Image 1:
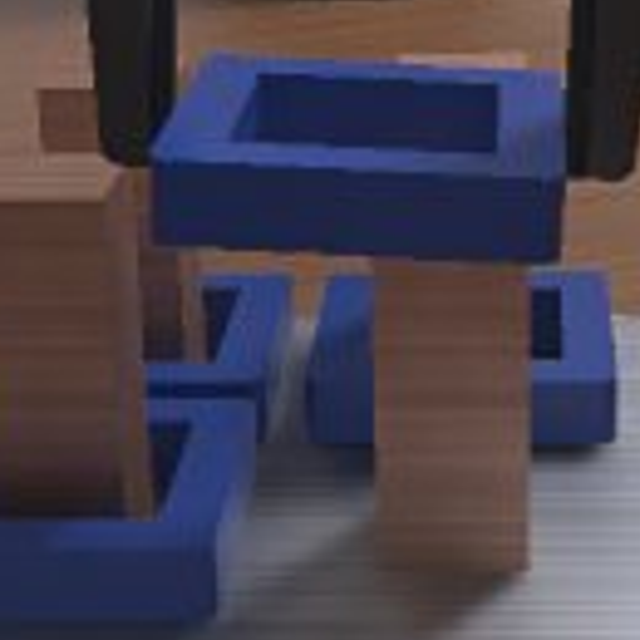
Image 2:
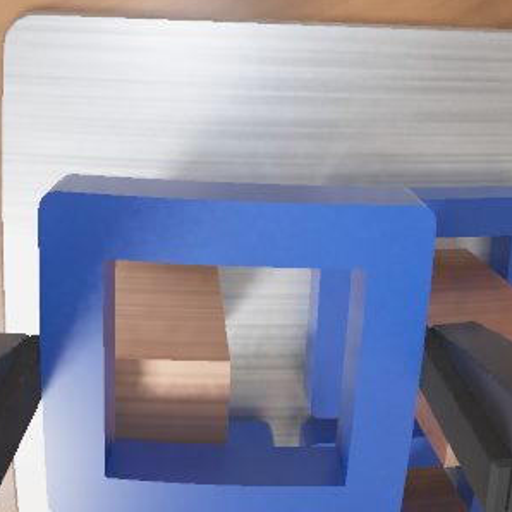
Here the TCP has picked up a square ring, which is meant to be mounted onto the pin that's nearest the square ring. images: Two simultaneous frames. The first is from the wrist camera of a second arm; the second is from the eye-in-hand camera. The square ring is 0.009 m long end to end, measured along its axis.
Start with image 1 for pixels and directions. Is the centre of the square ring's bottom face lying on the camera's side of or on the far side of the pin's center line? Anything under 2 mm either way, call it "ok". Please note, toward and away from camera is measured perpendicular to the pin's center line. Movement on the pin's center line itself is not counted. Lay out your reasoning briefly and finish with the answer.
Image 1: leading end at (369, 192), pin at (450, 173)
Image 2: leading end at (230, 349), pin at (157, 421)
Let g be the gap along the axis, d the offset away from image 1's camera, and s the offset to the right in image 1
s ≈ -8.8 mm
In image 1 it looks -1.9 mm out along the axis: 0.95 g + 0.3 d + 0.01 s = -1.9
In image 2 it looks -8.9 mm out along the axis: 0.5 g + 0.86 d + 0.08 s = -8.9
Solving: g = 1.4 mm, d = -10.3 mm
Answer: camera's side

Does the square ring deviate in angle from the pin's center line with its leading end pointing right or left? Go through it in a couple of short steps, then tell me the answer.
Leading end at (369, 192)
10 mm back along its center line: (371, 101)
If it were straight, that would be at (366, 101)
The difference has a component of 5.3 px right
At about 9.65 px/mm, that's 5.3 / 9.65 = 0.5 mm
Its rear end leans asin(0.5 / 10) = 3° that way, so its leading end points left
Answer: left

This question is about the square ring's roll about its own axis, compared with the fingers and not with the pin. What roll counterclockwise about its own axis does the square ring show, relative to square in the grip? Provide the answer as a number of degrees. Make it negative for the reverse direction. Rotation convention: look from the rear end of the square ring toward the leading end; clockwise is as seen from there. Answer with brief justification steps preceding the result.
Across its leading end, its midline runs from (178, 183) to (559, 202)
Square in the fingers, that would run from (177, 187) to (558, 198)
So it's rolled about 4° clockwise
Answer: -4

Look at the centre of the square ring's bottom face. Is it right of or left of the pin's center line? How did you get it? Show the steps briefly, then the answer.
Leading end at (369, 192), pin at (450, 173)
Gap along the axis ≈ 1.2 mm
Pushed straight on, it lands at (369, 204)
Its miss has a component of 82.2 px left
Scale that way ≈ 9.28 px/mm
Offset = 82.2 / 9.28 = 8.9 mm
Answer: left
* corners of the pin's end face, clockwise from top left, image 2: (85, 356), (230, 361), (225, 478), (89, 474)
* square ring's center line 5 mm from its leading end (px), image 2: (230, 367)
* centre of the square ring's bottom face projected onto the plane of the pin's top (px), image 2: (229, 344)
